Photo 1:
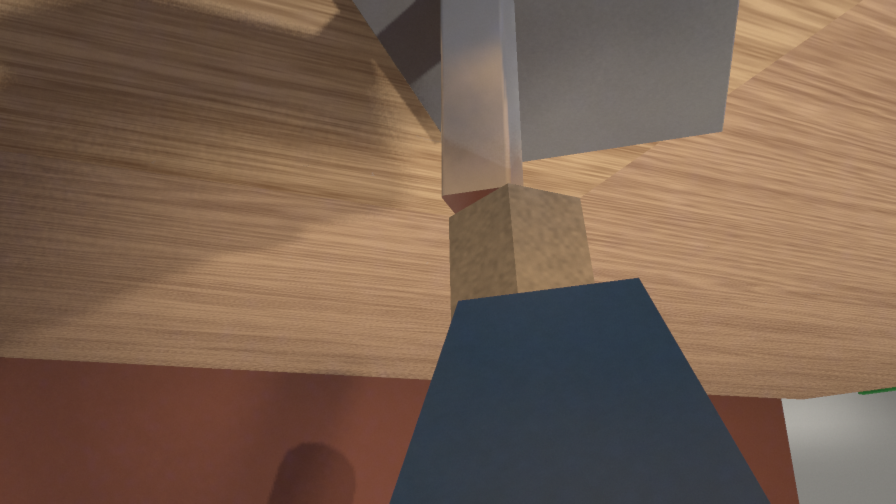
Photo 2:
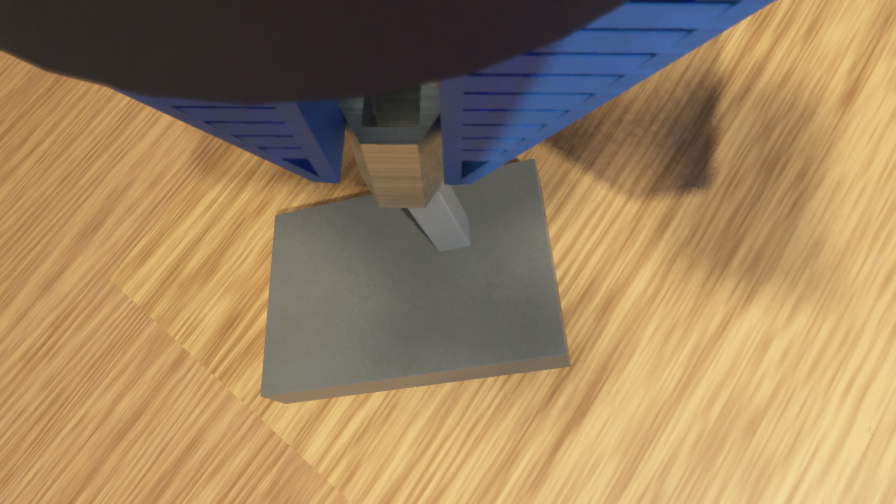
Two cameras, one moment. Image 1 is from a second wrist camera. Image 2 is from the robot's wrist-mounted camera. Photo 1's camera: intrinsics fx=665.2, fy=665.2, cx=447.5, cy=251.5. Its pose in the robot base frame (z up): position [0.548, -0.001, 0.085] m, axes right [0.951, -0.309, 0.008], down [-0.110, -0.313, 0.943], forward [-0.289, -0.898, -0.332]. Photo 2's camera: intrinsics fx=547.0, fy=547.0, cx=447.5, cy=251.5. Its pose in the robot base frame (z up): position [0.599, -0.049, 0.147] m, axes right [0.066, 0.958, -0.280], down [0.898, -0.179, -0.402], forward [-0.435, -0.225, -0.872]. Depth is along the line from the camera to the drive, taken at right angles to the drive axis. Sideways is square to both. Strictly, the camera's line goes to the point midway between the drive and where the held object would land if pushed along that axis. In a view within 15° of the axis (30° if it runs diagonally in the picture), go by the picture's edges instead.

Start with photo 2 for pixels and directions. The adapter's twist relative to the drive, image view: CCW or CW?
CW
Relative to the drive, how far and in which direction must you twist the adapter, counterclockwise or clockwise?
Twist it 6° counterclockwise.
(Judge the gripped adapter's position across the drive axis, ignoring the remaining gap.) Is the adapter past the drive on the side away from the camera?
No
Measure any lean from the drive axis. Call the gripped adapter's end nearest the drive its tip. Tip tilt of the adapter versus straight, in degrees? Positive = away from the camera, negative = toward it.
+12°
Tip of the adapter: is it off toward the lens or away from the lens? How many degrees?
Away from the lens, 12°
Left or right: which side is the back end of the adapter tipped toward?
Right
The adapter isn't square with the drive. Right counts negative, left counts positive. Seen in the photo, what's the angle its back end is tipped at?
-11°
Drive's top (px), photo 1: (484, 204)
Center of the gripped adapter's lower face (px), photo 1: (518, 228)
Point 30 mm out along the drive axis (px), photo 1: (490, 432)
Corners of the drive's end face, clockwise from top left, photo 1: (440, 195), (510, 185), (525, 213), (461, 221)
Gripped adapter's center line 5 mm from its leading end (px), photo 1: (521, 259)
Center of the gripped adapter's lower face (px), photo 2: (404, 173)
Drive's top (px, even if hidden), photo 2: (410, 166)
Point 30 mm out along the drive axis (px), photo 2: (353, 76)
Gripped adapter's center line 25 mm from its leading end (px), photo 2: (392, 104)
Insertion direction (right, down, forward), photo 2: [0.28, 0.40, 0.87]
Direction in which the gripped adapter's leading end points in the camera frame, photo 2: [0.01, 0.35, 0.94]
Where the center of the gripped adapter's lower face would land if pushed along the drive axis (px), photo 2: (410, 183)
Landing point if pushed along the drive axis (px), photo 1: (516, 200)
